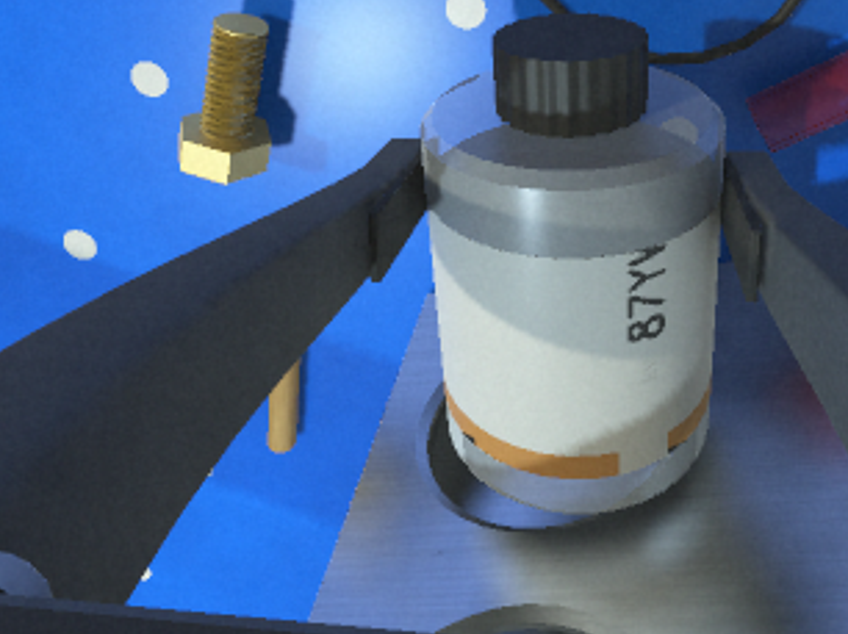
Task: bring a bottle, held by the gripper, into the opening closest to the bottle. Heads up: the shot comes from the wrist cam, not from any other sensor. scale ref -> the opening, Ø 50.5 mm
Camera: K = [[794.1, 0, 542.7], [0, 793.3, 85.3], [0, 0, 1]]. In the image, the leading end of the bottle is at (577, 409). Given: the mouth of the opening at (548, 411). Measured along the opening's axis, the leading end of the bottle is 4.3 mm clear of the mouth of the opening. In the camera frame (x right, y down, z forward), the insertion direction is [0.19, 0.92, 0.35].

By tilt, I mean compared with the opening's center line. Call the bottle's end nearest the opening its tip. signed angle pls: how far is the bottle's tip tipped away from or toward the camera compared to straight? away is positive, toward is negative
+2°

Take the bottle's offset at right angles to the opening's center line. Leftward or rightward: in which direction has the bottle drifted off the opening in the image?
Rightward

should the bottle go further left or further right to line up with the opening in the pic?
further left

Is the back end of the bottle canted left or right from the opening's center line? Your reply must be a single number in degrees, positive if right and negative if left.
9

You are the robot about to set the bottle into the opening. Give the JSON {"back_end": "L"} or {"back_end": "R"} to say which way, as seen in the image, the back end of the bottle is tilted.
{"back_end": "R"}

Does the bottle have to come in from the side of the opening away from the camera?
No

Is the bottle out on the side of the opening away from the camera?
No

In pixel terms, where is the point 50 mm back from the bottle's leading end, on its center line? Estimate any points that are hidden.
(572, 179)

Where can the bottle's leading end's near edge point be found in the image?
(602, 510)

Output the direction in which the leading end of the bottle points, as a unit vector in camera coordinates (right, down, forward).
[0.03, 0.93, 0.37]

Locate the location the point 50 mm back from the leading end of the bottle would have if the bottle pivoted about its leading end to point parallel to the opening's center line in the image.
(526, 182)
